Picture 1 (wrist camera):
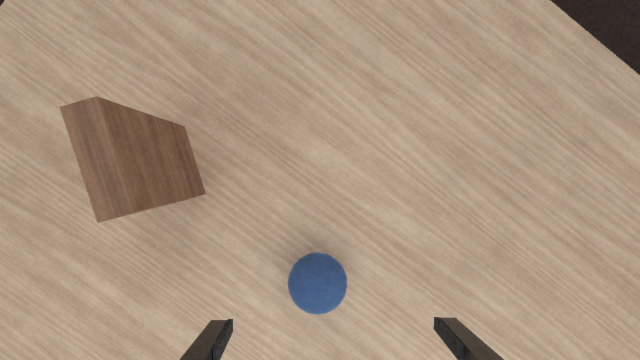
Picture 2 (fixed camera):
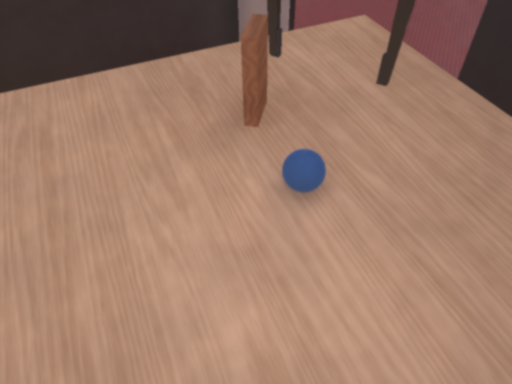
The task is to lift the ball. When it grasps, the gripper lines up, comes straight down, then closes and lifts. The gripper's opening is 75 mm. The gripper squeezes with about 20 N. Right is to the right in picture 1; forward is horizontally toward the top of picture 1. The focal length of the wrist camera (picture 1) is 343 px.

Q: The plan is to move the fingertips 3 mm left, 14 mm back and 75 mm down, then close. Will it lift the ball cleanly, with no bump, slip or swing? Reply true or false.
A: false
